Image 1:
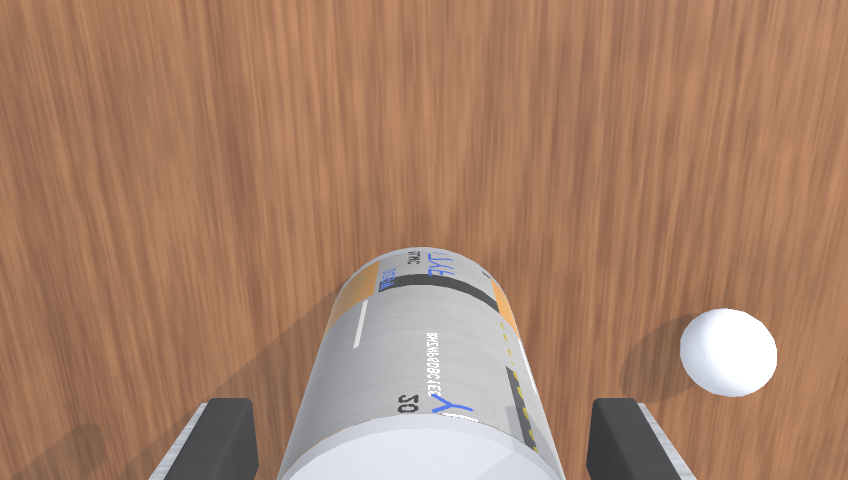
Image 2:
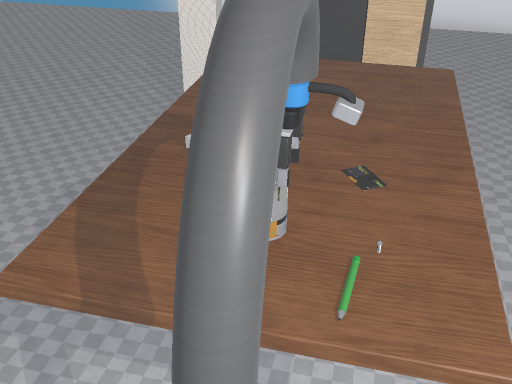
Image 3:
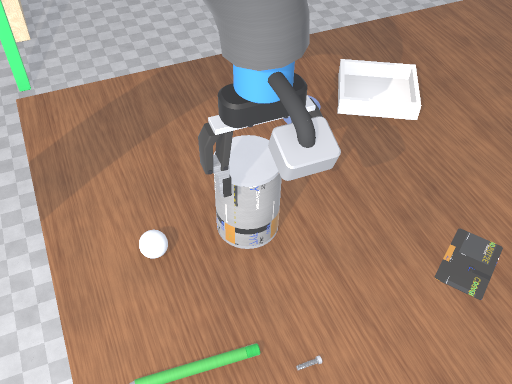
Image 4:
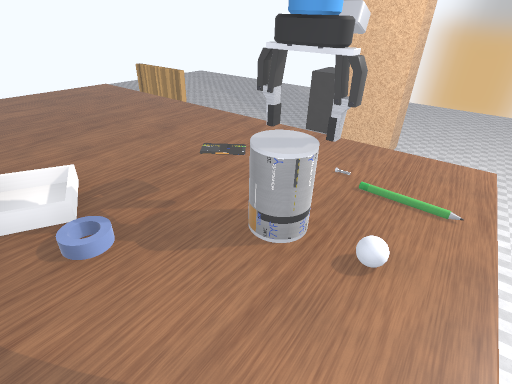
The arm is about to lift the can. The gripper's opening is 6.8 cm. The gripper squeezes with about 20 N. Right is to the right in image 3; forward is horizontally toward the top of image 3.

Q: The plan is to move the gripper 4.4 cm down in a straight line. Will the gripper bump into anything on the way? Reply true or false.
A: false
